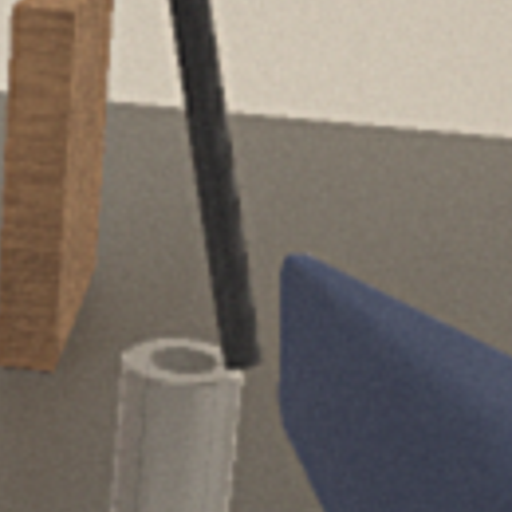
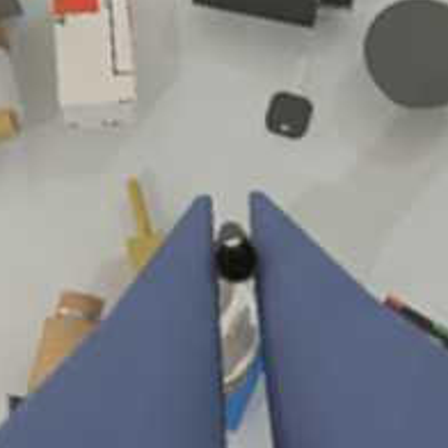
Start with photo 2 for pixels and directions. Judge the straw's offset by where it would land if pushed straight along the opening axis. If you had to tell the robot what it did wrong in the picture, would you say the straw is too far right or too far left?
I'd say it's too far right.
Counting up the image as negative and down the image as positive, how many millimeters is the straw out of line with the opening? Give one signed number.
-9 mm
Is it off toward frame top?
Yes
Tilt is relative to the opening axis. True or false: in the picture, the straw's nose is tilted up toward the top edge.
True
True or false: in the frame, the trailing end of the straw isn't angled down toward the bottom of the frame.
False
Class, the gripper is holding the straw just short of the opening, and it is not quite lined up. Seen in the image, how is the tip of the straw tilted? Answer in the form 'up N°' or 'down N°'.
up 13.8°
